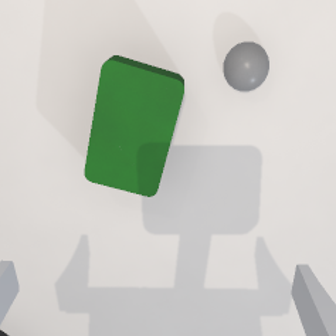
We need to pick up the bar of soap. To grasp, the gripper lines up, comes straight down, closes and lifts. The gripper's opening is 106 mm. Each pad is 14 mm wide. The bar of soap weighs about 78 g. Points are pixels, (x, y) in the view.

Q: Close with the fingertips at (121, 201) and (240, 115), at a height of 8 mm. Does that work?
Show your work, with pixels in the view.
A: Way in: clear.
The fingers overlap it by 16 mm from their tips.
They meet a corner or a slope.
That's too steep for friction to hold.
Answer: No
